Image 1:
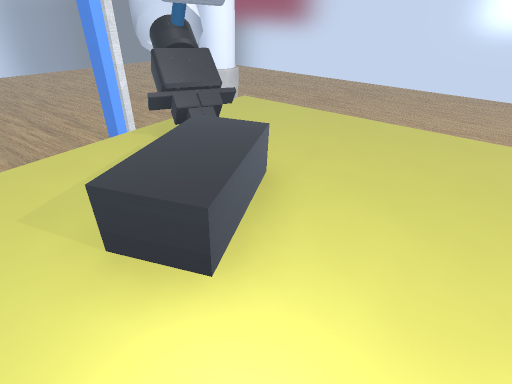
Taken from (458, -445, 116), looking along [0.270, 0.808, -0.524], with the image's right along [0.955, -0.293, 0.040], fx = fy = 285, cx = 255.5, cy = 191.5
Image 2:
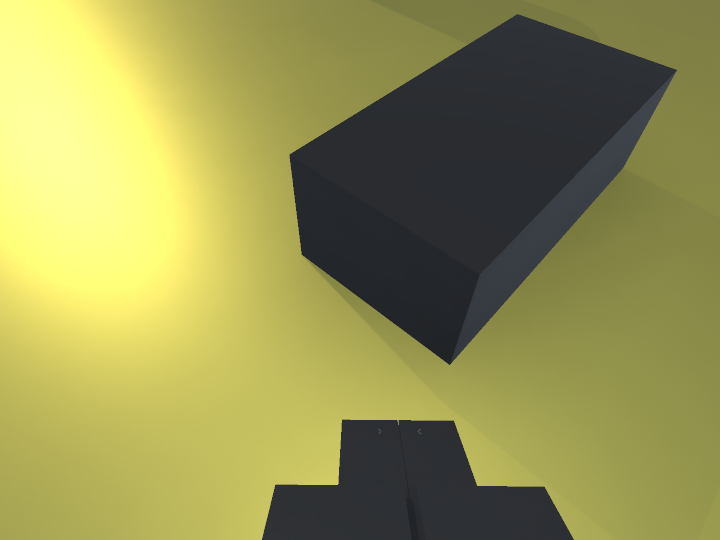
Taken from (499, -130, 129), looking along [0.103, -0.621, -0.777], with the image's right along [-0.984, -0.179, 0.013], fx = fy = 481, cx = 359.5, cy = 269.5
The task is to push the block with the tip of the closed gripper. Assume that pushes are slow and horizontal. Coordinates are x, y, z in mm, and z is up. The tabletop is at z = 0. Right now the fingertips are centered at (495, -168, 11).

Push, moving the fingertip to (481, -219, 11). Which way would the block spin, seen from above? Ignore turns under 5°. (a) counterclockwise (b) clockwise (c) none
c

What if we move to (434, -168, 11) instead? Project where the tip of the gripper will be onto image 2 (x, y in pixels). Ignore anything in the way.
(665, 514)

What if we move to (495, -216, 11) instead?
(417, 300)

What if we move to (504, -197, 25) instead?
(378, 320)
